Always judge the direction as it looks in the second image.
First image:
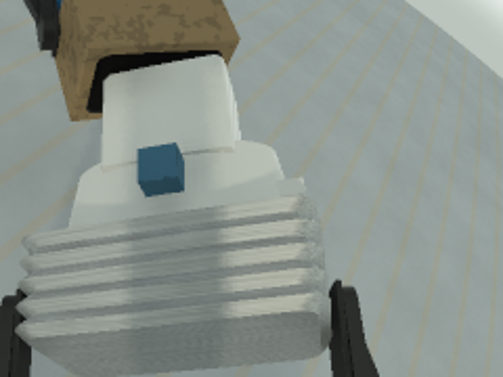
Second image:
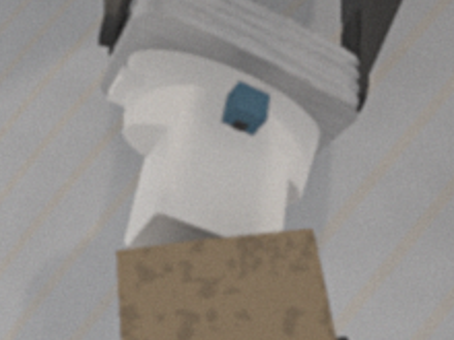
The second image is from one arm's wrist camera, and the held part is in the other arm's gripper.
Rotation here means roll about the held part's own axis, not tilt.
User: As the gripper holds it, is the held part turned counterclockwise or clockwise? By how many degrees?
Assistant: Clockwise, 12.9°
